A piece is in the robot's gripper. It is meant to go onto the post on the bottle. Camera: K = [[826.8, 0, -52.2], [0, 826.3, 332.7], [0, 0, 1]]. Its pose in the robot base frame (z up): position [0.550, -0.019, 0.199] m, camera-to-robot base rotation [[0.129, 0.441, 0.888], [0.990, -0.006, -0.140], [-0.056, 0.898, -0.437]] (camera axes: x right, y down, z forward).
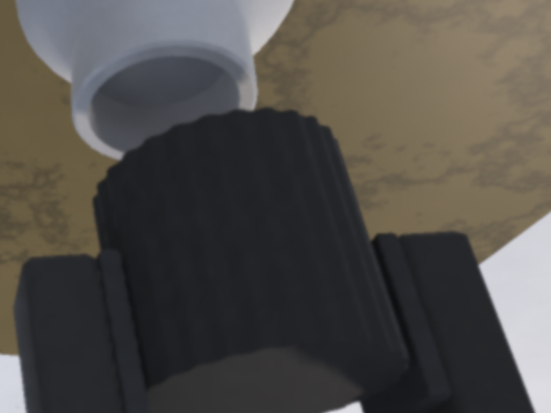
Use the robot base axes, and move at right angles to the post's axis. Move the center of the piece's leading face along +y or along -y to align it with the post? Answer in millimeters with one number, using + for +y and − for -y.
-5.1
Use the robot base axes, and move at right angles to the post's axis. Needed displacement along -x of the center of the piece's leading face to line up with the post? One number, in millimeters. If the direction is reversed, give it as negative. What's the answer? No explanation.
-0.5
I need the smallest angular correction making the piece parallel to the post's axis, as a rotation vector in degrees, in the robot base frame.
[7, -3, 0]
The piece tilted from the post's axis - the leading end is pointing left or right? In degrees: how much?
left, 7 degrees
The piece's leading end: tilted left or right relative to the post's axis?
left
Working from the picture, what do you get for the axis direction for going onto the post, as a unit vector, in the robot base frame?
[0.00, 0.00, -1.00]
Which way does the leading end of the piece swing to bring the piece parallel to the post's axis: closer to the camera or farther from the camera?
farther
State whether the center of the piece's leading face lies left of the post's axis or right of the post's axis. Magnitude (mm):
right, 5.1 mm
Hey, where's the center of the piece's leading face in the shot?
[211, 185]
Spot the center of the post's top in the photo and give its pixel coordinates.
[162, 110]
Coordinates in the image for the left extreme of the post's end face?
[76, 123]
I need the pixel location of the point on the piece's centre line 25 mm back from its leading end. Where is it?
[258, 374]
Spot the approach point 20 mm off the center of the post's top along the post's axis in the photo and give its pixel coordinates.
[171, 239]
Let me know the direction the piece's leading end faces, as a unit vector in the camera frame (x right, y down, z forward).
[-0.08, -0.91, 0.40]
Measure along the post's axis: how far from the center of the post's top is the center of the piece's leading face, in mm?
12.6 mm
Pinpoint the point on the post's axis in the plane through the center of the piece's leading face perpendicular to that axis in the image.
[168, 188]
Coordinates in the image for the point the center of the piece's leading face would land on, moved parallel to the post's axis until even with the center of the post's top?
[203, 106]
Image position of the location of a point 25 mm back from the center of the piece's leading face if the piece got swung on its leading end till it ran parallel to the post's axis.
[230, 371]
